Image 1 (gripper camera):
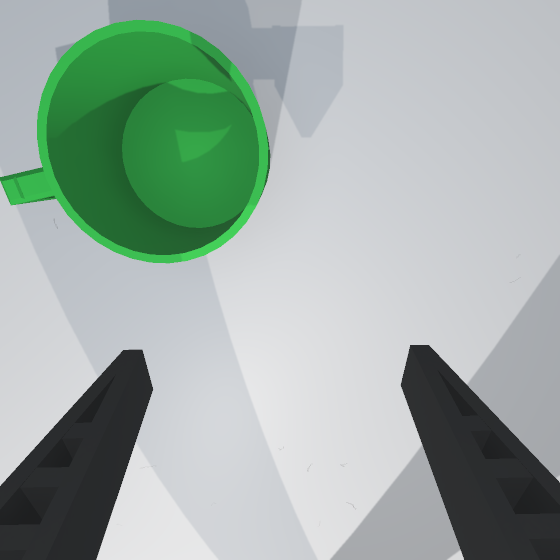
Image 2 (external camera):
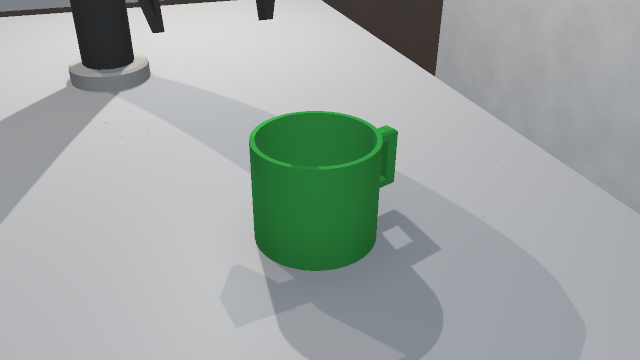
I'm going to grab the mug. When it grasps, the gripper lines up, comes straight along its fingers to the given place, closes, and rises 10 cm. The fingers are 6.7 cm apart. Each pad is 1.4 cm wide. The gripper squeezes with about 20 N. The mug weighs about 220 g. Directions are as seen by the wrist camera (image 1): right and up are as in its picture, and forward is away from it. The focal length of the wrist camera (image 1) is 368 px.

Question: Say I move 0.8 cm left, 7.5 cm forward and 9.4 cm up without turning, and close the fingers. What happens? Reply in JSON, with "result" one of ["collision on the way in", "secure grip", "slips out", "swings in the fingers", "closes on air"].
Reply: {"result": "secure grip"}
